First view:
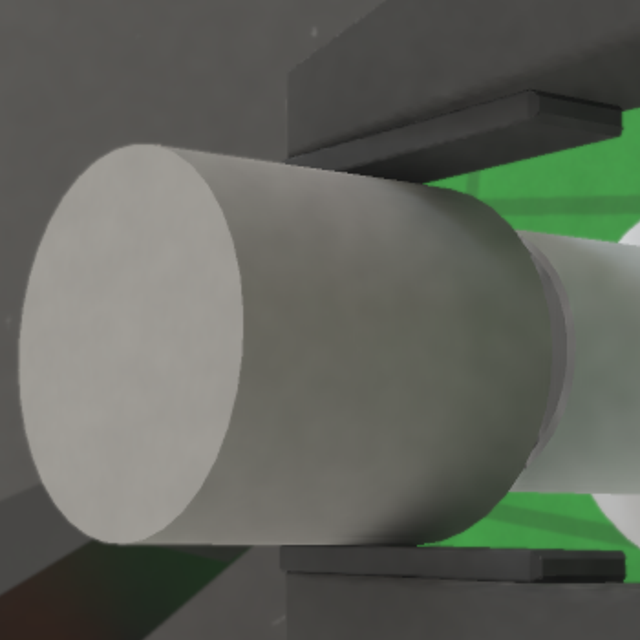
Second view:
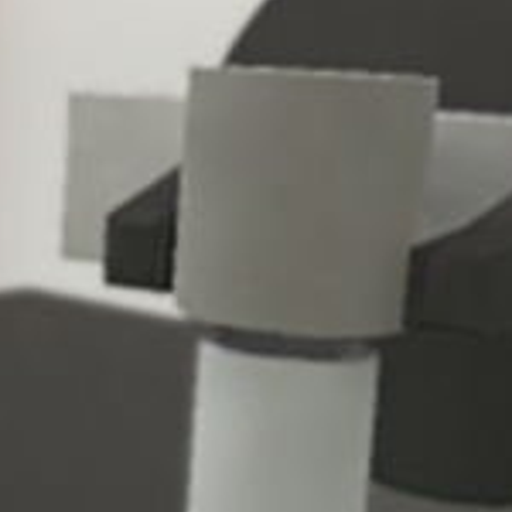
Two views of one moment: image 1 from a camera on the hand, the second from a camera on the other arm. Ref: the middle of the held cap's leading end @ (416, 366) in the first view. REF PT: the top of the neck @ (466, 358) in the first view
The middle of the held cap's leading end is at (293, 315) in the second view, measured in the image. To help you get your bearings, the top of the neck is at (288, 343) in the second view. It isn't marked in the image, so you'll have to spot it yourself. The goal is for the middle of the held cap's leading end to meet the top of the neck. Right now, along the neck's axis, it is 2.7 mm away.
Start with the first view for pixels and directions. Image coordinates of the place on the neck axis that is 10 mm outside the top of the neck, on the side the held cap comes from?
(330, 347)
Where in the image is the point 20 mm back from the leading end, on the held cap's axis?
(122, 344)
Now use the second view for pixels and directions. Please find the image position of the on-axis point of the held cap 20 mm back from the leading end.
(311, 74)
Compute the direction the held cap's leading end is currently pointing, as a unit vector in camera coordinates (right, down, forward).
[-0.05, 0.98, 0.17]
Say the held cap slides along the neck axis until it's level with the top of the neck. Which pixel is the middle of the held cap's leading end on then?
(290, 346)
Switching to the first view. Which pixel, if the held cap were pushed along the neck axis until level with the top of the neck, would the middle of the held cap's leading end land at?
(451, 369)
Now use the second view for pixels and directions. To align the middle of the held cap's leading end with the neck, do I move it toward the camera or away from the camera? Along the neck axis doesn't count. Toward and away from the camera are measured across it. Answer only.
away
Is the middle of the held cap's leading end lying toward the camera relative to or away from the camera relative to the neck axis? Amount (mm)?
toward, 1.3 mm
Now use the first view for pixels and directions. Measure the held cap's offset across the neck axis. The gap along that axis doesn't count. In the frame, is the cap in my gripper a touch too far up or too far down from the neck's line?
down
